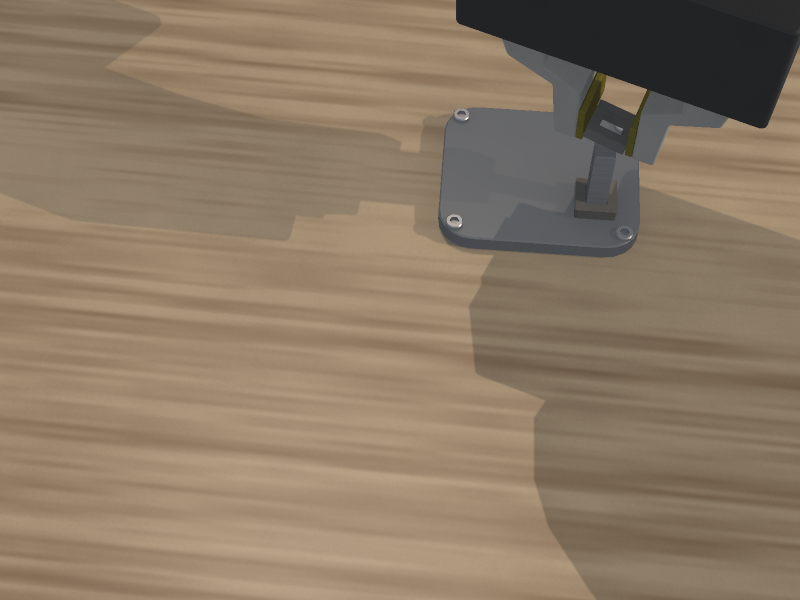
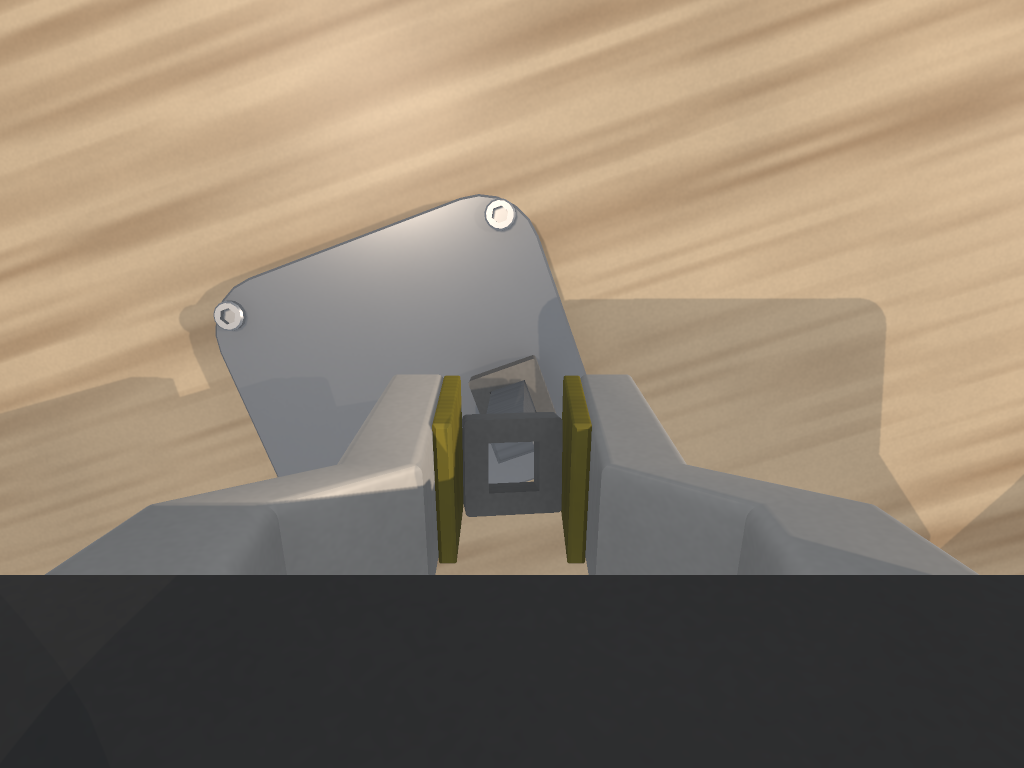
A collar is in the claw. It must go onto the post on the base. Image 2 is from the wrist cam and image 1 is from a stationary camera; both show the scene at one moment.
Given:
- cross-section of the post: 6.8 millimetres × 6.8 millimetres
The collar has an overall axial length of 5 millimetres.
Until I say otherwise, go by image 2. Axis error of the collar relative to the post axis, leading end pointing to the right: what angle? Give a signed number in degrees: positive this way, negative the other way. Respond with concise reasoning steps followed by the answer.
Leading end at x=509, y=458
10 mm back along its center line: x=520, y=478
If it were straight, that would be at x=508, y=483
The difference has a component of 11.7 px to the right
At about 7.57 px/mm, that's 11.7 / 7.57 = 1.5 mm
Its back end leans asin(1.5 / 10) = 9° that way, so its leading end points to the left
So: -9
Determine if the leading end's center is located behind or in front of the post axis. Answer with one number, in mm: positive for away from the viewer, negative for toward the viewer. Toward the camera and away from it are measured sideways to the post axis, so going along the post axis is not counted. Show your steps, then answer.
Image 2: leading end at x=509, y=458, post at x=510, y=439
Image 1: leading end at x=609, y=131, post at x=605, y=149
Let g be the gap along the axis, d the offset away from image 2's camera, and s the offset to the right in image 2
s ≈ 0.1 mm
In image 2 it looks 2.9 mm out along the axis: 0.3 g + 0.95 d = 2.9
In image 1 it looks 5.7 mm out along the axis: 0.65 g - 0.73 d - 0.2 s = 5.7
Solving: g = 9.0 mm, d = 0.2 mm
So: 0.2
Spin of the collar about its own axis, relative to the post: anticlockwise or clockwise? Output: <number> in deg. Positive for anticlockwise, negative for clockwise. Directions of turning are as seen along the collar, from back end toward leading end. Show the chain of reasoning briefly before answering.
Across its leading end, its midline runs from x=462, y=460 to x=556, y=457
Matched to the post, that would run from x=465, y=476 to x=553, y=441
So it's rolled about 20° clockwise
So: -20
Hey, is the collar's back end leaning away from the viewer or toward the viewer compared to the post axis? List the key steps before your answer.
Leading end at x=509, y=458
10 mm back along its center line: x=520, y=478
If it were straight, that would be at x=508, y=483
The difference has a component of 5.4 px toward the viewer
At about 7.15 px/mm, that's 5.4 / 7.15 = 0.8 mm
Its back end leans asin(0.8 / 10) = 5° that way, so its leading end points away from the viewer
So: toward
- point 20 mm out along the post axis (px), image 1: x=613, y=108
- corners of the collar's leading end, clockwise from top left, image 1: x=596, y=108, x=636, y=126, x=622, y=155, x=581, y=136
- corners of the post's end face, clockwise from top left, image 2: x=488, y=429, x=521, y=418, x=532, y=449, x=500, y=460
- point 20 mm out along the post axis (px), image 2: x=507, y=485
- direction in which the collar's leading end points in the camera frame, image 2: [-0.14, -0.15, 0.98]
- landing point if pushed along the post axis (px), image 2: x=511, y=440
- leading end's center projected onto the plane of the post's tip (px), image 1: x=605, y=150
